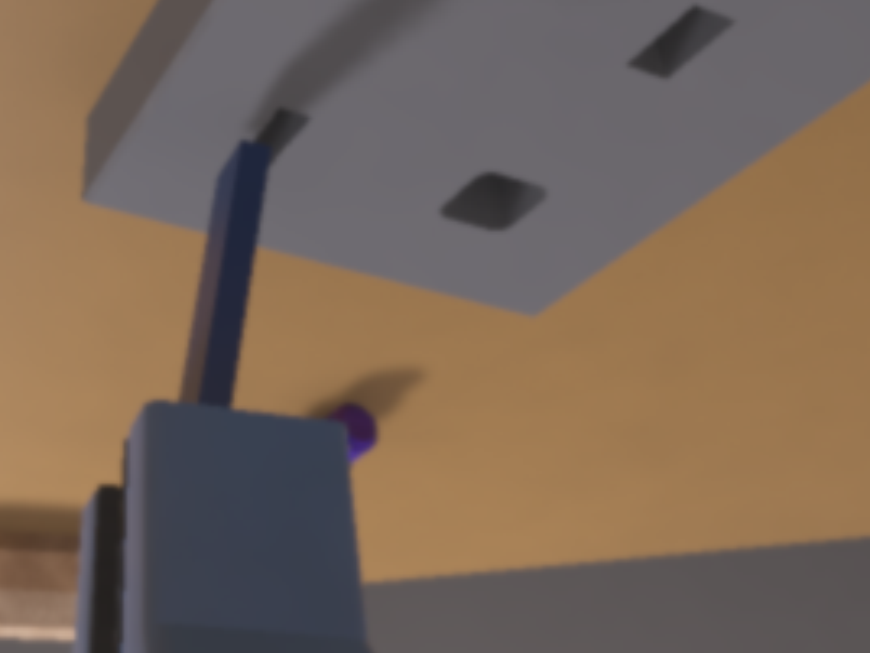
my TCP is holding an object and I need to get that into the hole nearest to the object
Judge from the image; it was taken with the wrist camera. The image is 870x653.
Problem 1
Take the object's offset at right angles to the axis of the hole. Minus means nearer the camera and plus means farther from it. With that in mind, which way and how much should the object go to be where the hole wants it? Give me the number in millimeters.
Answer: +1.6 mm
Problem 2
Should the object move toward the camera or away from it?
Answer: away
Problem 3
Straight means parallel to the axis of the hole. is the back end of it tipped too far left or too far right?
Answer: left
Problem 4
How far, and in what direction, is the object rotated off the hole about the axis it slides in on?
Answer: 9 degrees counterclockwise
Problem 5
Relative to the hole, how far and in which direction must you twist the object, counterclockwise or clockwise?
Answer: Twist it 9° clockwise.
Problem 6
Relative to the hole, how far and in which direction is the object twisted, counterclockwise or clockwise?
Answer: It's twisted 9° counterclockwise.
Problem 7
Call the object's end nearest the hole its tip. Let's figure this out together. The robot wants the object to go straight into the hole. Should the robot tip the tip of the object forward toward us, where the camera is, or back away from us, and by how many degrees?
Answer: Back away from us, 7 degrees.
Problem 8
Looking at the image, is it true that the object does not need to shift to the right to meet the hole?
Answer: No
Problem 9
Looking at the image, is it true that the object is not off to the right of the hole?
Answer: Yes
